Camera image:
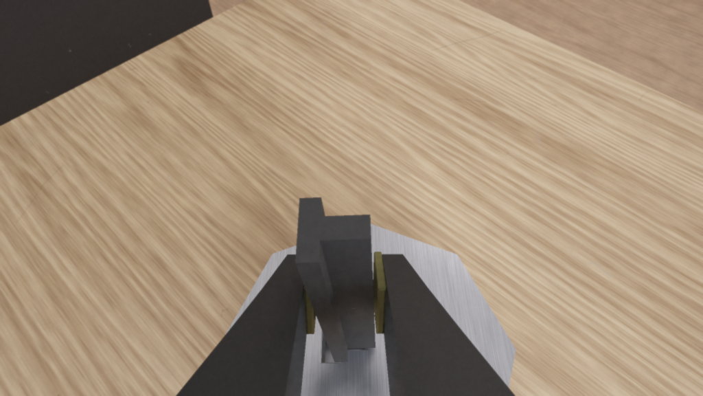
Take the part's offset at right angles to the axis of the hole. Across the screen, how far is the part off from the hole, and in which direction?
3.3 mm to the right

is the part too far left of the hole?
no

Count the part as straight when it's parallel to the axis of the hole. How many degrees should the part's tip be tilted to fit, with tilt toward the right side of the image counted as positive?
-3.8°

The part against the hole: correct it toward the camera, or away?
away

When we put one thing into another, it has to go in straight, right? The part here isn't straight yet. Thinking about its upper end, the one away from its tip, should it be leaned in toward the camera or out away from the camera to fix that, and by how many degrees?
Out away from the camera, 2.4 degrees.

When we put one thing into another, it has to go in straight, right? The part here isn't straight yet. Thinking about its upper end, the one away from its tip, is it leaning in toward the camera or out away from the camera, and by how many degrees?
In toward the camera, 2.4 degrees.

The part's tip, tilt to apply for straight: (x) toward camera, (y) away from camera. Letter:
x
